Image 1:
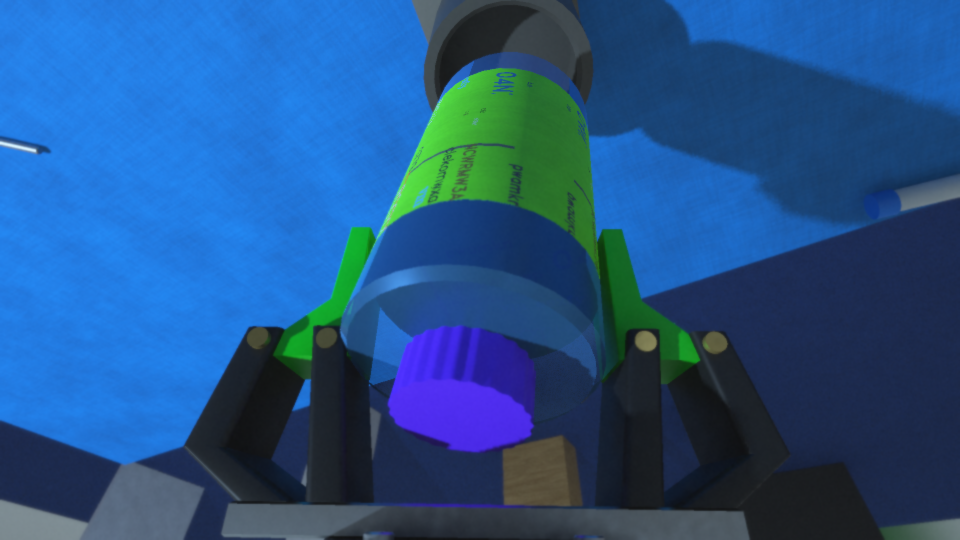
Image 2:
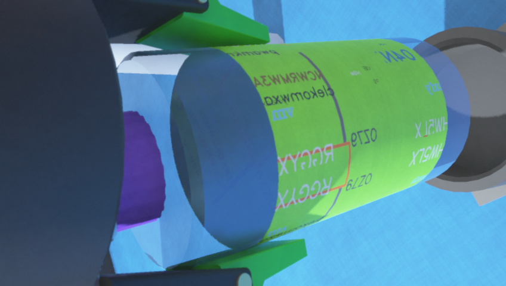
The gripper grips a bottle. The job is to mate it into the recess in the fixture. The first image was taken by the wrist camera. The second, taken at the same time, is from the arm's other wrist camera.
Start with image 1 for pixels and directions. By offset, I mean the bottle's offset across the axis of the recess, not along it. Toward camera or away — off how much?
1.1 mm away from the camera.
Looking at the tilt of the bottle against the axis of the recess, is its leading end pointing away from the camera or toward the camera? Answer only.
Away
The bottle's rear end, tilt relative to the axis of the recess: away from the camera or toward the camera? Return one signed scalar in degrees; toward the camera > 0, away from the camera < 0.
2
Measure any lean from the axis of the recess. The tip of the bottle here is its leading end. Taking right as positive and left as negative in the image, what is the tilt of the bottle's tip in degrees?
6°
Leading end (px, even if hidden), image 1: (510, 128)
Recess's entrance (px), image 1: (507, 82)
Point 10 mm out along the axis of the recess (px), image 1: (508, 92)
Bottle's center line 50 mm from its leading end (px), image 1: (496, 206)
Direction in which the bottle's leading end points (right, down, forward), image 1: [0.13, -0.69, 0.71]
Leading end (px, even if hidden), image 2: (401, 111)
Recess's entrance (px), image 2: (452, 110)
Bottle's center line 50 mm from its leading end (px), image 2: (309, 130)
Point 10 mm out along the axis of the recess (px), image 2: (440, 111)
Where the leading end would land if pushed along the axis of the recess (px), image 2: (455, 110)
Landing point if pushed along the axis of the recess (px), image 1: (507, 85)
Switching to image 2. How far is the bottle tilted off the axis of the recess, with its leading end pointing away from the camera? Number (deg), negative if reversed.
0
